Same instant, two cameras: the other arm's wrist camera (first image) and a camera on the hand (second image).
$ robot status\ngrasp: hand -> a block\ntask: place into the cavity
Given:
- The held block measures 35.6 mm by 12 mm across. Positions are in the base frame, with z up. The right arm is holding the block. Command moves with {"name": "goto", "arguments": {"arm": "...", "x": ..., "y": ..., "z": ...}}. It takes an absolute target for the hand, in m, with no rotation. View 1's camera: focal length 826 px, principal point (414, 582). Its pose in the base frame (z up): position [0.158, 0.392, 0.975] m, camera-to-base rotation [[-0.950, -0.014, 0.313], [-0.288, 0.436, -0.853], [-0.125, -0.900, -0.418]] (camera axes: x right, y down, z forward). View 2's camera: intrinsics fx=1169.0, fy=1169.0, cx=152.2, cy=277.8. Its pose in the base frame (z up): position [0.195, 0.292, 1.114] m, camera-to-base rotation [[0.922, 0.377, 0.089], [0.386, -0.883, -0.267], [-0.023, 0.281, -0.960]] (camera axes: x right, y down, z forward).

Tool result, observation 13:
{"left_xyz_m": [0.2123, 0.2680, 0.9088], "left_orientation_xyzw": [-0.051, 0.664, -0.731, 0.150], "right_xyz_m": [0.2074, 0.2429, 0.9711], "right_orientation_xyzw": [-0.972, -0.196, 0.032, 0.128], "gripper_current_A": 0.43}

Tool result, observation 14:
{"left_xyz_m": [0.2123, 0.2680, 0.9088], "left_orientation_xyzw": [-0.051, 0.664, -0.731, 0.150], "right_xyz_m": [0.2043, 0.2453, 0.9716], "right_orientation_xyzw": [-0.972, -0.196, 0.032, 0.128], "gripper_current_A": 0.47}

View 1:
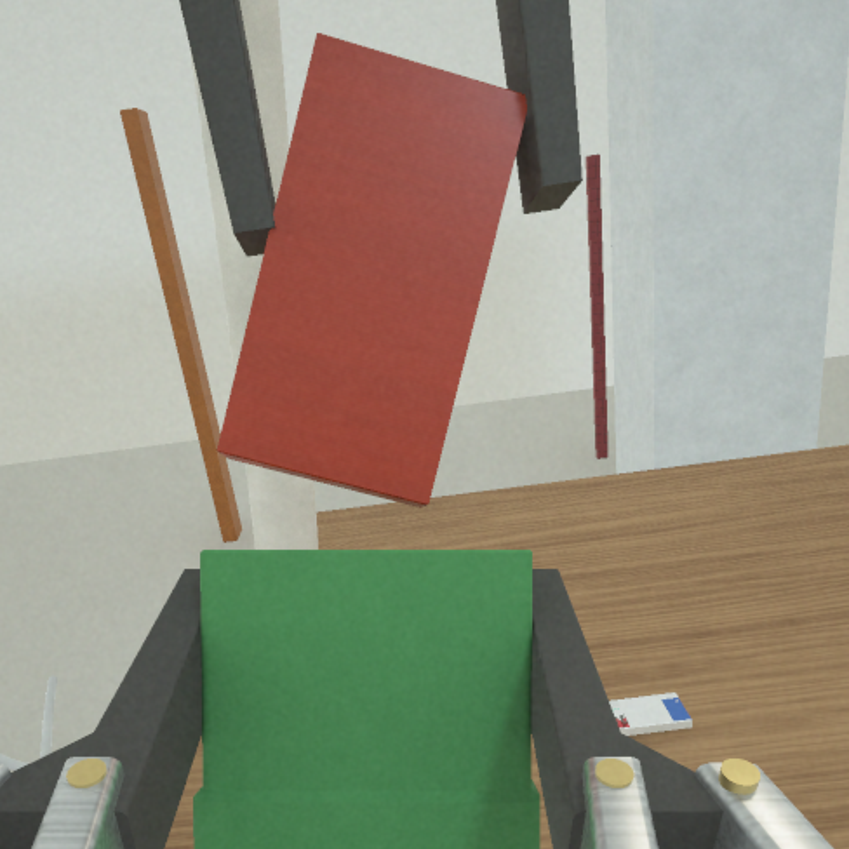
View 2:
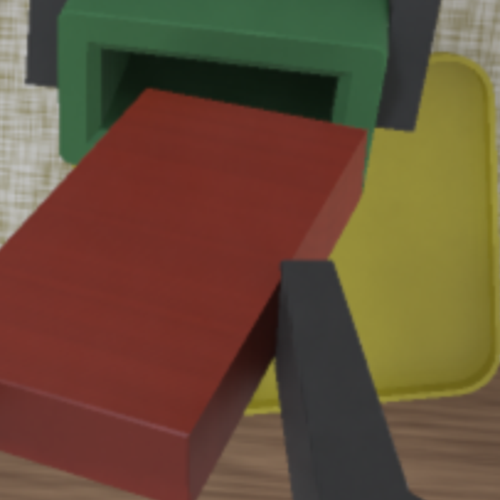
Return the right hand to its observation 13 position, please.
{"name": "goto", "arguments": {"arm": "right", "x": 0.2074, "y": 0.2429, "z": 0.9711}}
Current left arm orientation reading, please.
[-0.051, 0.664, -0.731, 0.150]
